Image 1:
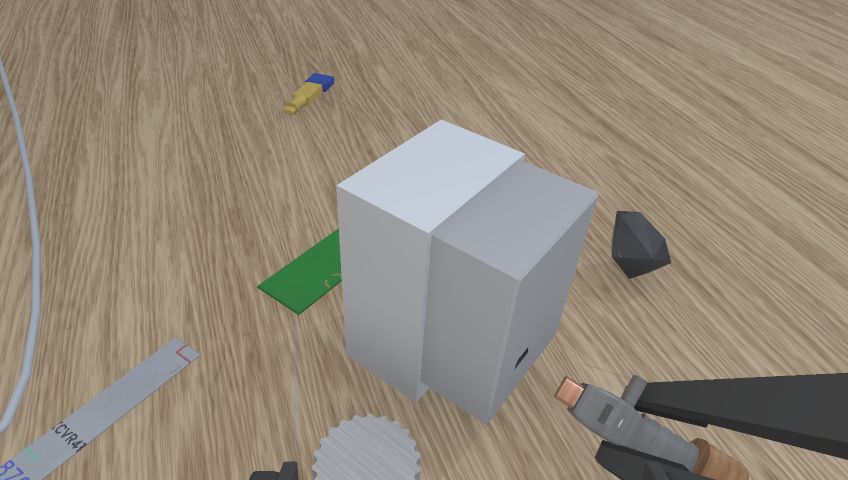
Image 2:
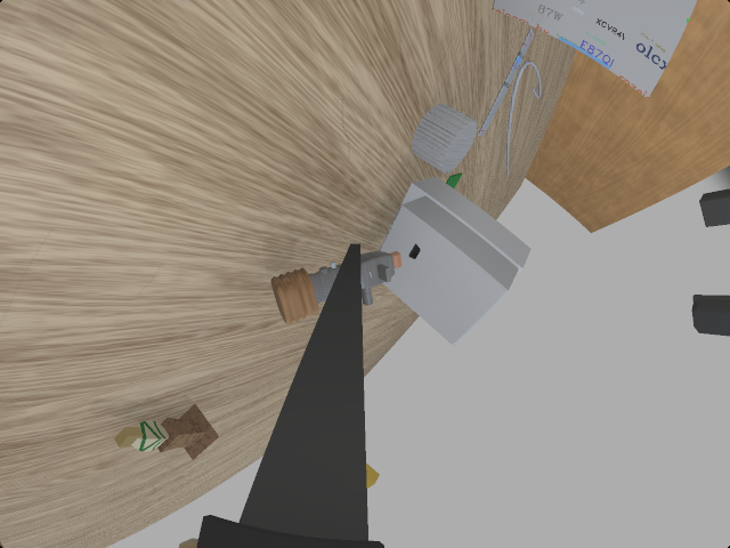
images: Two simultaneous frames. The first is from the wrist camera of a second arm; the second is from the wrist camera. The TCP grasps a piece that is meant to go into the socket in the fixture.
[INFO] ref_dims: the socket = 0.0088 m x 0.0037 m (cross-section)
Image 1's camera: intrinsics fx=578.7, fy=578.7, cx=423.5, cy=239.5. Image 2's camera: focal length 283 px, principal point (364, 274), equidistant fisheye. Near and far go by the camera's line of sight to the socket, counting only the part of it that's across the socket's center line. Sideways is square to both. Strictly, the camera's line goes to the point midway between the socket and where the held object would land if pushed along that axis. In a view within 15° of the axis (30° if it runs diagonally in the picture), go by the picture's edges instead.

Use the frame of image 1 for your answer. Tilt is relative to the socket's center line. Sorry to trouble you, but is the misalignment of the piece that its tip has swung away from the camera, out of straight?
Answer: No

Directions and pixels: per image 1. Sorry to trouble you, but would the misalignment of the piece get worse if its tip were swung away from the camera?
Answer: No

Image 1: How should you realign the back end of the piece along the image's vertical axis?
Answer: Tilt it up

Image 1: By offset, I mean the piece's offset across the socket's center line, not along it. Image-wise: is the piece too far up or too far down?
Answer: Too far down

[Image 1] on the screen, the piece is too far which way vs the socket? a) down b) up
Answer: a

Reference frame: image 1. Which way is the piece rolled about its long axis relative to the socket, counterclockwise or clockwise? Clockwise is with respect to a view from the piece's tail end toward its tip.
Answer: counterclockwise
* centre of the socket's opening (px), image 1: (521, 357)
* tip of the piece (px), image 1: (560, 386)
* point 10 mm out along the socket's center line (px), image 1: (547, 372)
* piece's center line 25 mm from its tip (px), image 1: (625, 427)
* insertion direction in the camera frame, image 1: [-0.80, -0.42, 0.43]
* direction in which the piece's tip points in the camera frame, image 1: [-0.85, -0.52, 0.08]
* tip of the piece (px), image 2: (399, 259)
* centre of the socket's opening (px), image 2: (414, 252)
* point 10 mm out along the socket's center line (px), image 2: (405, 258)
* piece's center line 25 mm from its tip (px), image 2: (356, 274)
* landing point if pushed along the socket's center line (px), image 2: (415, 249)
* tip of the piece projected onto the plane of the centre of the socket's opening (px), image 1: (519, 362)

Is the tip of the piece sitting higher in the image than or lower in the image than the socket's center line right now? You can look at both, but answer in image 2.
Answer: higher

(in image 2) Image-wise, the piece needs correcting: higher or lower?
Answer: Lower
